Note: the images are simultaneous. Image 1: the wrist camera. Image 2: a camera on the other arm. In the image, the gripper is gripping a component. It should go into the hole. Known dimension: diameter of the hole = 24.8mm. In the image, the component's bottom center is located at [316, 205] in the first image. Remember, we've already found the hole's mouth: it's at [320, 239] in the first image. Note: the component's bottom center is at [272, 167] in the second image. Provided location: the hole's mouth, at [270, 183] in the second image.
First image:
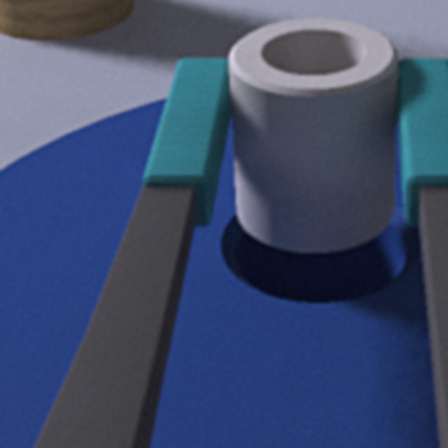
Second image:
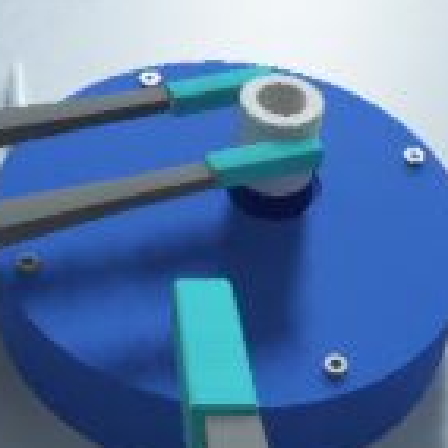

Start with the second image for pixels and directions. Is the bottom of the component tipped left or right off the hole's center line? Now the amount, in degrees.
0°
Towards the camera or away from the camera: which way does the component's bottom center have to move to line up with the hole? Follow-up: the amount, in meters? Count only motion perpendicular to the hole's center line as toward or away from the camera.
0.0006 m towards
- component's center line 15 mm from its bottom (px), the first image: [314, 113]
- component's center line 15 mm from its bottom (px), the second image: [278, 126]
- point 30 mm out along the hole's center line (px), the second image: [282, 101]
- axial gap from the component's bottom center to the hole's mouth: 0.0058 m
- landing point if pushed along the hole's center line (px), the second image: [270, 182]
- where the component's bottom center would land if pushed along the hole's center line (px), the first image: [316, 238]
